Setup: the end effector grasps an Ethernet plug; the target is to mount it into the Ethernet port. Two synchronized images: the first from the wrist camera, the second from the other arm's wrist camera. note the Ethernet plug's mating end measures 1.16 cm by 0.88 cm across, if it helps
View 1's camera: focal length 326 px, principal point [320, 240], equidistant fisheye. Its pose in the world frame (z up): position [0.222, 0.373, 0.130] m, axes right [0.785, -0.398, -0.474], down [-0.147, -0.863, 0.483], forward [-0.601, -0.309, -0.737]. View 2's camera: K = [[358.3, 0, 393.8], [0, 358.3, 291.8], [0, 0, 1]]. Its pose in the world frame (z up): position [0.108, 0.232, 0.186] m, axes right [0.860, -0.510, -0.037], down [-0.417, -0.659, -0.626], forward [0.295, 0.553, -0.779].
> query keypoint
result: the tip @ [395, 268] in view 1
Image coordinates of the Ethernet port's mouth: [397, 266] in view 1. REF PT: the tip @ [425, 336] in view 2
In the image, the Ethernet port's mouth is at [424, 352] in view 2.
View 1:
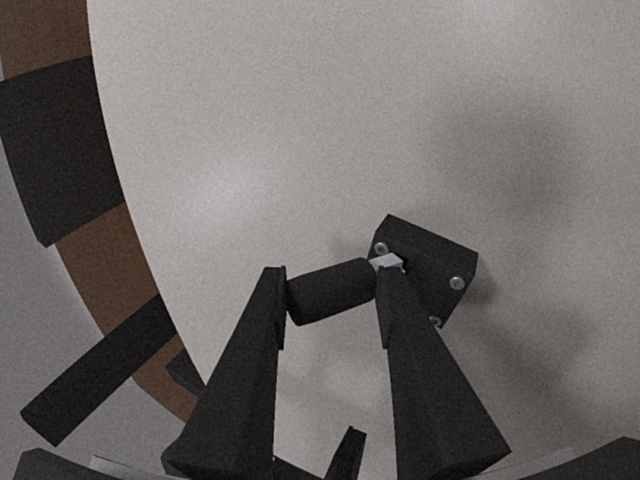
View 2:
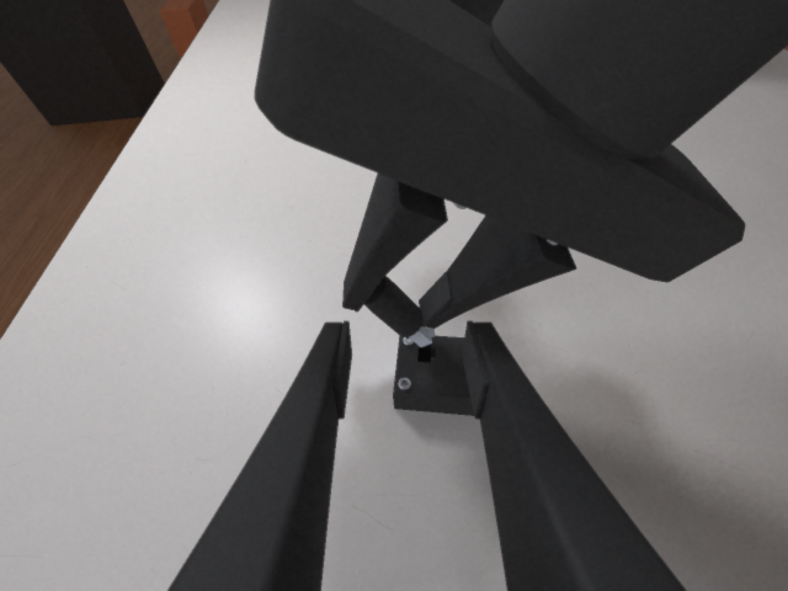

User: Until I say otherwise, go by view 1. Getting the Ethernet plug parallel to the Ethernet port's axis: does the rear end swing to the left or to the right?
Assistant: right
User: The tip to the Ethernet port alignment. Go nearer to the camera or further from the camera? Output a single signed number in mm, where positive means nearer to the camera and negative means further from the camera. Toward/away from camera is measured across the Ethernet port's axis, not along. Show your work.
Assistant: View 1: tip at [395, 268], Ethernet port at [397, 266]
View 2: tip at [425, 336], Ethernet port at [424, 352]
Let g be the gap along the axis, d the offset away from view 1's camera, and s the offset to the right in view 1
s ≈ -0.4 mm
In view 1 it looks 1.3 mm out along the axis: 0.62 g + 0.79 d = 1.3
In view 2 it looks 8.2 mm out along the axis: 0.49 g - 0.87 d - 0.07 s = 8.2
Solving: g = 8.2 mm, d = -4.8 mm
=> -4.8
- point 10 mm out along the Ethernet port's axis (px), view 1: [390, 279]
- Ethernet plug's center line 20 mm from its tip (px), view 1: [354, 283]
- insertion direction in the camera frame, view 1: [0.47, -0.48, 0.74]
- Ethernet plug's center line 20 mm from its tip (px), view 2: [404, 316]
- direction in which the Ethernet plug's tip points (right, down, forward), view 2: [0.56, 0.54, 0.63]
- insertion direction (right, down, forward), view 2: [0.04, 0.63, 0.78]
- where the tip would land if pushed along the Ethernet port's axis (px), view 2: [425, 344]
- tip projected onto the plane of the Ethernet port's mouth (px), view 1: [401, 258]
